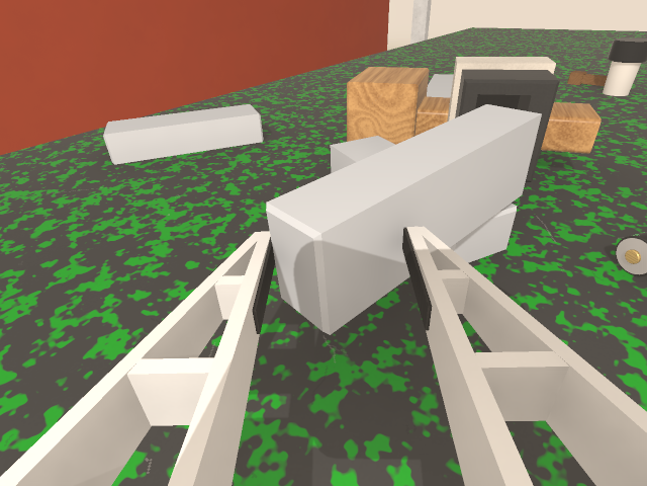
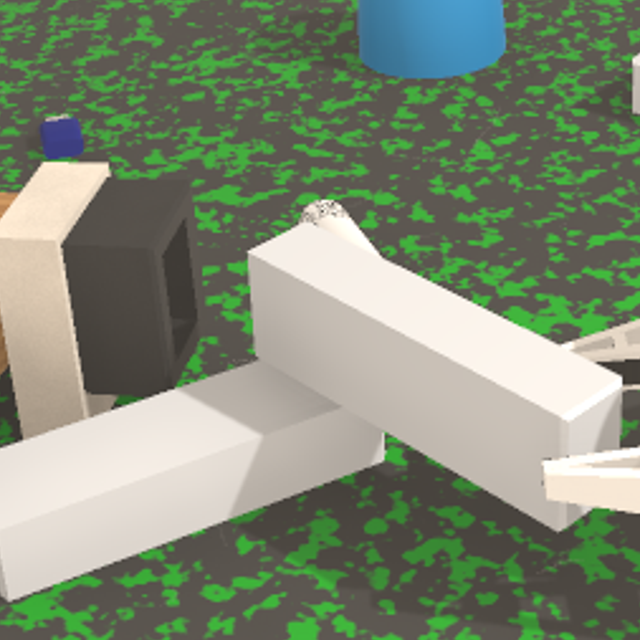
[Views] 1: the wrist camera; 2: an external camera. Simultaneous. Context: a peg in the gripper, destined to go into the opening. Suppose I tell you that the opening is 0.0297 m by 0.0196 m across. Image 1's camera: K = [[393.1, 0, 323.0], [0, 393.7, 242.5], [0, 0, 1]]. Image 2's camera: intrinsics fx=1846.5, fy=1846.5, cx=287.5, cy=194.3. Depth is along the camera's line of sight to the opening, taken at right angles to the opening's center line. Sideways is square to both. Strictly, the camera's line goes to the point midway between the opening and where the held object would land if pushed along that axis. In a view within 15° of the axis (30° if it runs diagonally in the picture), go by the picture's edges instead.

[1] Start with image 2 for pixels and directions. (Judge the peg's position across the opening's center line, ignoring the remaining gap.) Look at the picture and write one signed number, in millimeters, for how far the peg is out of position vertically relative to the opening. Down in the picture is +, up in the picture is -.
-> -1.6 mm
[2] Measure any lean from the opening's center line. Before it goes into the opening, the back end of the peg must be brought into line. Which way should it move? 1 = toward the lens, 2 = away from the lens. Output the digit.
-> 2
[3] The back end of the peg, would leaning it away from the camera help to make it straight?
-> Yes
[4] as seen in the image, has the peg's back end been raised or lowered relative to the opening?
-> it's been lowered.
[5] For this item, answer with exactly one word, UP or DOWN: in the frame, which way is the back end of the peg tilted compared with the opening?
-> DOWN
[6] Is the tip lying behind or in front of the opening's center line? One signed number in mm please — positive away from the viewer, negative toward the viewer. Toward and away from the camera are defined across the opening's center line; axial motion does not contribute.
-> -0.4
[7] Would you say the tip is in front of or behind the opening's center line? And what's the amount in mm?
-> 0.4 mm in front
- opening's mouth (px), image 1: (496, 132)
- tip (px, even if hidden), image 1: (506, 149)
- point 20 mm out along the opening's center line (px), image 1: (502, 149)
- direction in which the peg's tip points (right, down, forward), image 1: [0.75, -0.42, 0.51]
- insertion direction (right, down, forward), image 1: [0.25, -0.54, 0.81]
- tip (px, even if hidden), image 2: (277, 286)
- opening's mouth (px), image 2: (180, 289)
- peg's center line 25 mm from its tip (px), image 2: (350, 325)
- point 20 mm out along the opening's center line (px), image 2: (260, 292)
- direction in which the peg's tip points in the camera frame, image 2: [-0.67, -0.33, 0.66]
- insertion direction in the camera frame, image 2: [-0.97, -0.03, 0.24]
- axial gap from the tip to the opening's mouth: 24.4 mm
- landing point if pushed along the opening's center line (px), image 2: (180, 282)
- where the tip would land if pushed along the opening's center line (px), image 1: (498, 128)
